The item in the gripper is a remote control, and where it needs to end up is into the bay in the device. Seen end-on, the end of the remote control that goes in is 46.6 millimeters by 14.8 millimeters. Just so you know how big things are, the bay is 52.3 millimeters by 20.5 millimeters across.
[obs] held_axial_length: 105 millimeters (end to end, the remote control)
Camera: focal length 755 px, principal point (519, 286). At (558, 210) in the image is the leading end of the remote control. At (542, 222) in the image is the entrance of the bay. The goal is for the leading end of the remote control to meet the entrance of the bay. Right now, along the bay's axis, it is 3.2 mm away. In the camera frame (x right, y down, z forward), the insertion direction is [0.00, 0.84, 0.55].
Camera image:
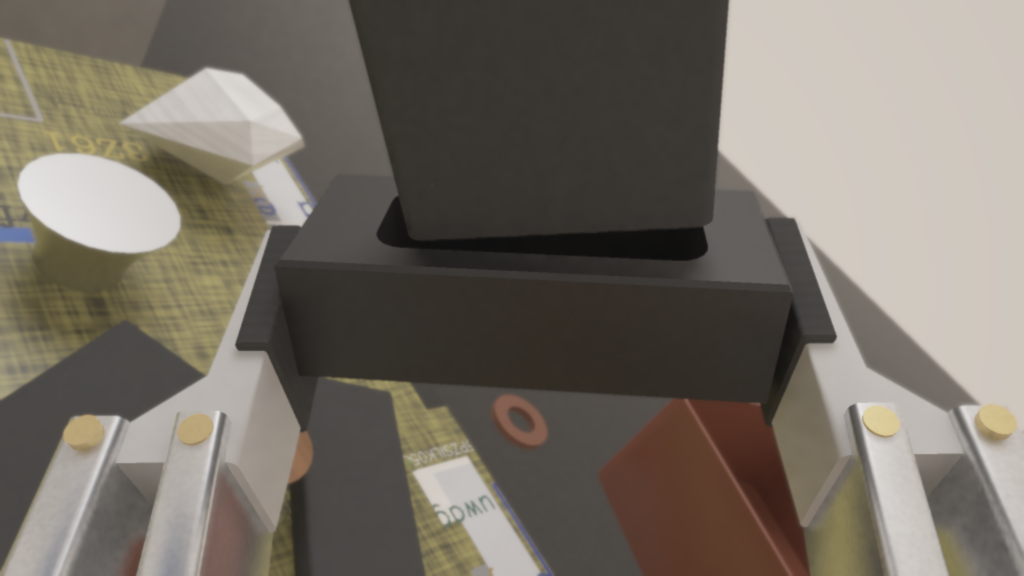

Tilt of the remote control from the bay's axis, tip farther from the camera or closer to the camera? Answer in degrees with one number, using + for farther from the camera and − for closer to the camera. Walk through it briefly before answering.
If it were straight, the remote control would be seen about 62° from end-on
It's seen about 54° from end-on
Its rear end leans 62 - 54 = 8° closer to the camera, so its tip points farther from the camera
So: 8
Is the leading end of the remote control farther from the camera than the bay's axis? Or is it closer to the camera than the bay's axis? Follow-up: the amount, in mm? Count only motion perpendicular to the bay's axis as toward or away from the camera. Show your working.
Tip at (558, 210), bay at (542, 222)
Gap along the axis ≈ 3.2 mm
Pushed straight in, it lands at (558, 228)
Its miss has a component of 5.7 px closer to the camera
Scale that way ≈ 2.97 px/mm
Offset = 5.7 / 2.97 = 1.9 mm
So: Closer, 1.9 mm
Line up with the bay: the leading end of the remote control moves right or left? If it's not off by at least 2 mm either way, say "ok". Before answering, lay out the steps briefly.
Tip at (558, 210), bay at (542, 222)
Gap along the axis ≈ 3.2 mm
Pushed straight in, it lands at (558, 228)
Its miss has a component of 16.0 px right
Scale that way ≈ 6.16 px/mm
Offset = 16.0 / 6.16 = 2.6 mm
So: Left
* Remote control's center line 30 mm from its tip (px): (542, 27)
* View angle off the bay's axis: 62 degrees
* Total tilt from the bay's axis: 10 degrees
